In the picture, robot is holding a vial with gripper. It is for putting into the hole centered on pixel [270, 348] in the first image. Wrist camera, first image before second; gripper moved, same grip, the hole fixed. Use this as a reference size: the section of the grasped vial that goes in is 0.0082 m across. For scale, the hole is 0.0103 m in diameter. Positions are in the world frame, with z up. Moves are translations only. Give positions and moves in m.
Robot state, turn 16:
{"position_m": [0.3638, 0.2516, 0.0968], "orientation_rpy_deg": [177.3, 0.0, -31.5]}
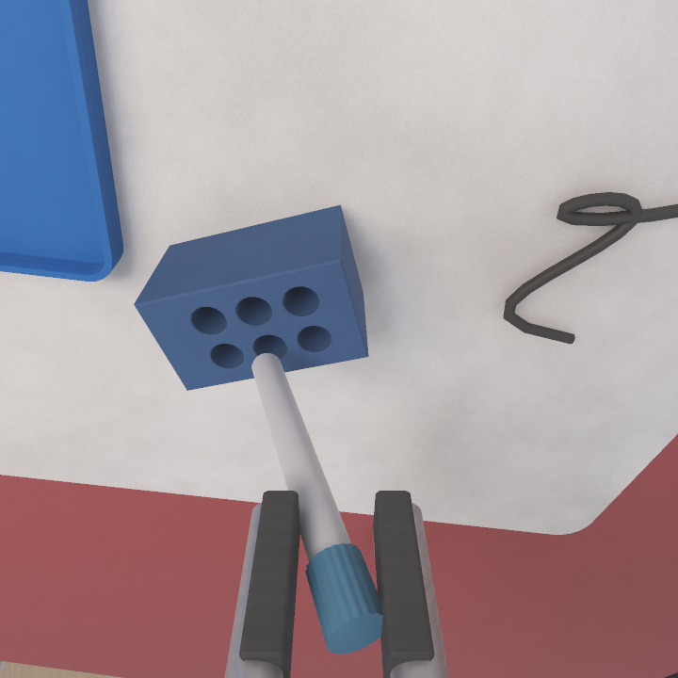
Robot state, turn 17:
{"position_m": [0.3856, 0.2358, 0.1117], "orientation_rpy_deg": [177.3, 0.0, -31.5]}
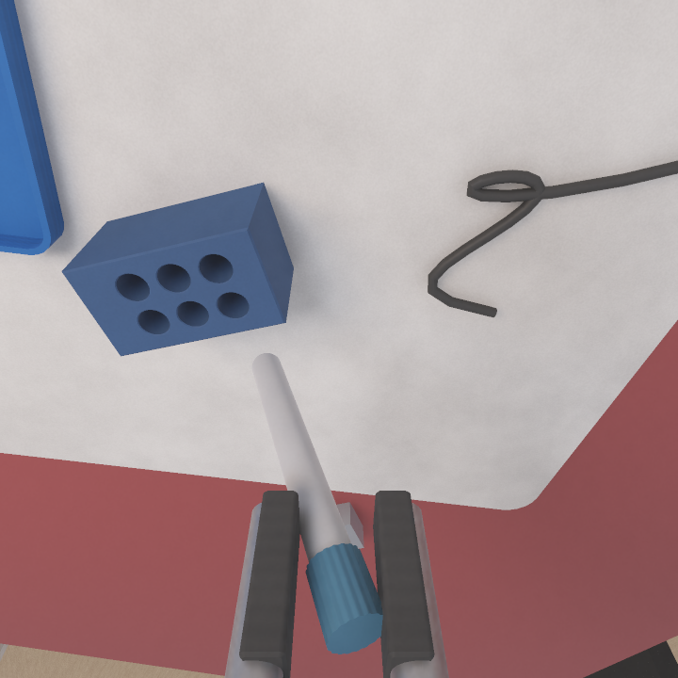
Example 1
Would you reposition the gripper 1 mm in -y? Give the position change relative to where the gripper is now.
[0.0000, -0.0010, 0.0000]
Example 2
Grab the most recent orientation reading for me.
[177.3, 0.0, -31.5]
